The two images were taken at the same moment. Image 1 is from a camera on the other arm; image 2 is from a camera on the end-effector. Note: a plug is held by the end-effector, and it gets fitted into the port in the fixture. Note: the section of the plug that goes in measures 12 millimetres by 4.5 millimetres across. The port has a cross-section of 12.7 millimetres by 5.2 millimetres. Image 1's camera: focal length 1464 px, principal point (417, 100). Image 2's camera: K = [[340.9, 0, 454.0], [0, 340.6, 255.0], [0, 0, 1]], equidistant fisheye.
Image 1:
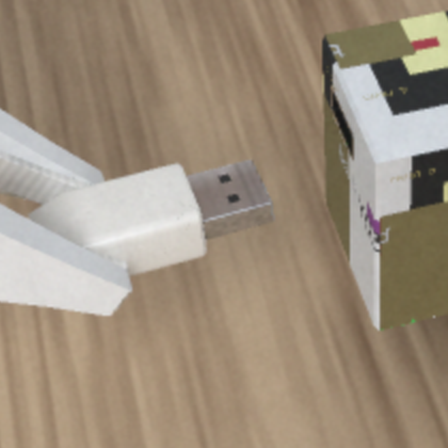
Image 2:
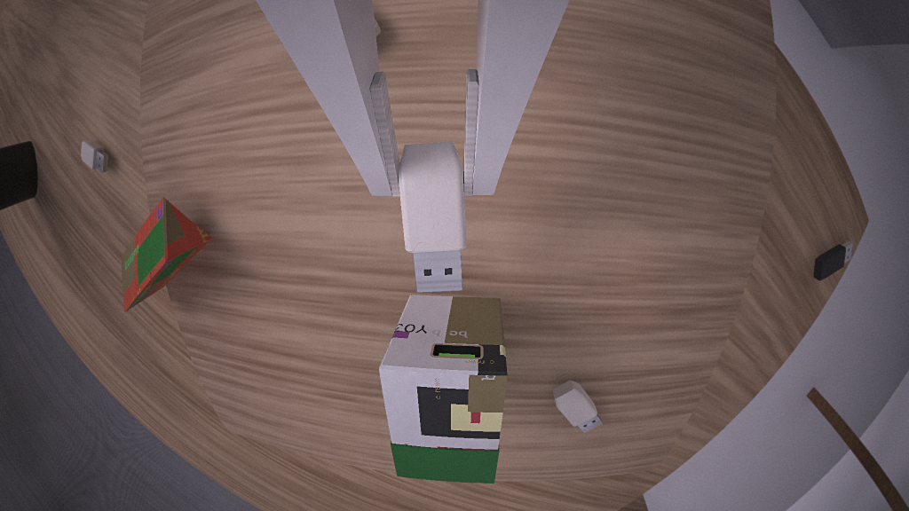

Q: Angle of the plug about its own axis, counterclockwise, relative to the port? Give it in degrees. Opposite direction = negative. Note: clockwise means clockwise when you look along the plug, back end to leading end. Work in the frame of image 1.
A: 4
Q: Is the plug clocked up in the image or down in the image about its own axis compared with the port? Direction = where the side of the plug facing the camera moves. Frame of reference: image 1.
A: Up
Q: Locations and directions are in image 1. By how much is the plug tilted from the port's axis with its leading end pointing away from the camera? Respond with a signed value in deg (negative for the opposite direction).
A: 2
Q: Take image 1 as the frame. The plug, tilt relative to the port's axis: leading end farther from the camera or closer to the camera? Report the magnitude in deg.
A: 2° farther
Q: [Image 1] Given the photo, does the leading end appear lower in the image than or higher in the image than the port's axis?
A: Lower
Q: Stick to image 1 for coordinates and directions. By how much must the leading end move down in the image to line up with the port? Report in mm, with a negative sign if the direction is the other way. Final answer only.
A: -8
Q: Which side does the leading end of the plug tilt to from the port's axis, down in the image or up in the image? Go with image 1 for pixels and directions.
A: Up
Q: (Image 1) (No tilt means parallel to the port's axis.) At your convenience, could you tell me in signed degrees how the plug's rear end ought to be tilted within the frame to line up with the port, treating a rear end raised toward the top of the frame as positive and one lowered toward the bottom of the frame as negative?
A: +3°
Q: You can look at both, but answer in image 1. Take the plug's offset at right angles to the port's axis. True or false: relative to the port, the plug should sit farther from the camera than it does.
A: False
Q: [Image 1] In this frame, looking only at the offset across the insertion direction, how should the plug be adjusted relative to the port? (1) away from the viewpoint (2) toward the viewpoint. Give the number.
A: 2
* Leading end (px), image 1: (263, 189)
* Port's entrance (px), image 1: (342, 122)
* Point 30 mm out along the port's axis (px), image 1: (167, 159)
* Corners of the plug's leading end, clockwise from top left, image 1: (251, 158), (272, 202), (274, 222), (253, 177)
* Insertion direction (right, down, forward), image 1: [0.95, -0.20, 0.25]
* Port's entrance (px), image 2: (457, 351)
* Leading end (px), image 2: (440, 288)
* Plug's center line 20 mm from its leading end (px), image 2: (434, 214)
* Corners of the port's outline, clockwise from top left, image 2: (434, 344), (480, 346), (480, 357), (432, 355)
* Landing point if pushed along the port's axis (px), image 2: (441, 336)
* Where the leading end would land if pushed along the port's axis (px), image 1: (351, 170)
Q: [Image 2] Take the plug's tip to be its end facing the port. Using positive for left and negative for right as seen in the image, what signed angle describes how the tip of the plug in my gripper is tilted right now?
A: -3°
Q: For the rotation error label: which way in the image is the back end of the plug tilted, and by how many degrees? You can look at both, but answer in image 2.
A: Left, 3°
